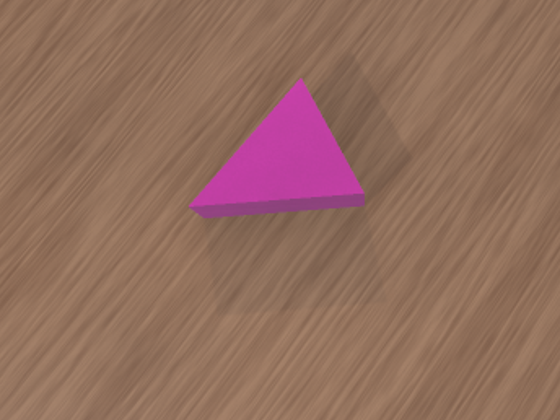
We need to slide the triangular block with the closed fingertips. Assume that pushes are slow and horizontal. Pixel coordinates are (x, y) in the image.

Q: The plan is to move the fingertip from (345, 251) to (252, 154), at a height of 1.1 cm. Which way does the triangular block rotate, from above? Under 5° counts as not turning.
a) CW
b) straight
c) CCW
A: a
